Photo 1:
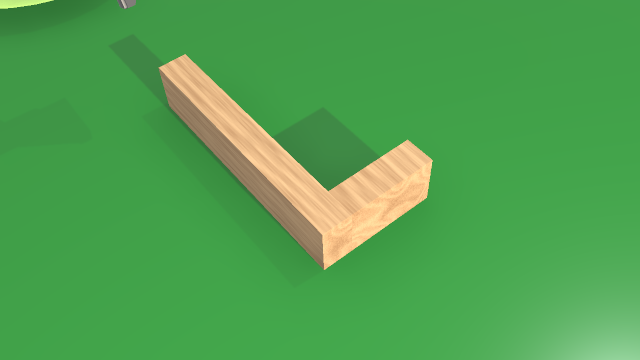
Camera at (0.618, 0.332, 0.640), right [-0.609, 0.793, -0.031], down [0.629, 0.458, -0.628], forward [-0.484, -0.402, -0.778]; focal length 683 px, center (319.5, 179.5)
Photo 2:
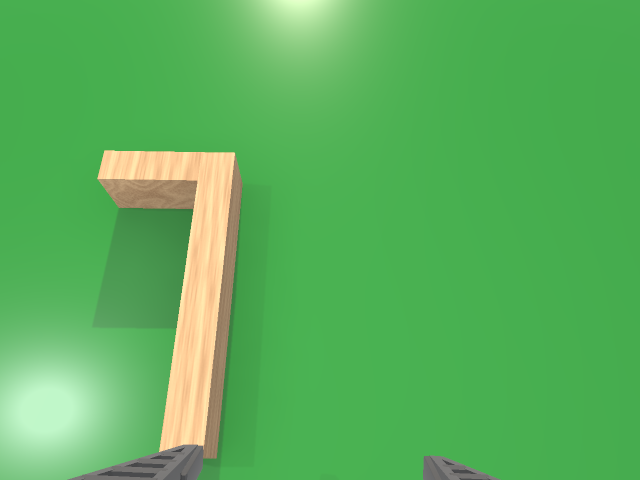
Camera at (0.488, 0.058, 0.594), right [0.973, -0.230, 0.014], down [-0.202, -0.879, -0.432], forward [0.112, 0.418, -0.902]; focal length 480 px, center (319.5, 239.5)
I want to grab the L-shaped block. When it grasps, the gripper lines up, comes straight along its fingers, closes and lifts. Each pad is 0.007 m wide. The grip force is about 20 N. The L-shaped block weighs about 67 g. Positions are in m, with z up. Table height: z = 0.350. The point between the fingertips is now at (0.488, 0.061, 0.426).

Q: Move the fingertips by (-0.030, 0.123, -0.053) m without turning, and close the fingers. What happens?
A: It's held firmly, and lifts cleanly.

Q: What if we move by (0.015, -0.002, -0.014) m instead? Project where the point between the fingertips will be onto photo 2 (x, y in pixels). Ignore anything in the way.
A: (357, 458)

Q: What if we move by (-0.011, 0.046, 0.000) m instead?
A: (253, 332)

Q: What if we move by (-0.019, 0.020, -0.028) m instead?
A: (251, 419)

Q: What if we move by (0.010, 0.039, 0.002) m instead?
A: (315, 335)

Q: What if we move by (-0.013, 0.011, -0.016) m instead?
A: (271, 439)

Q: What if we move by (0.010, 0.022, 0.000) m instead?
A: (326, 384)
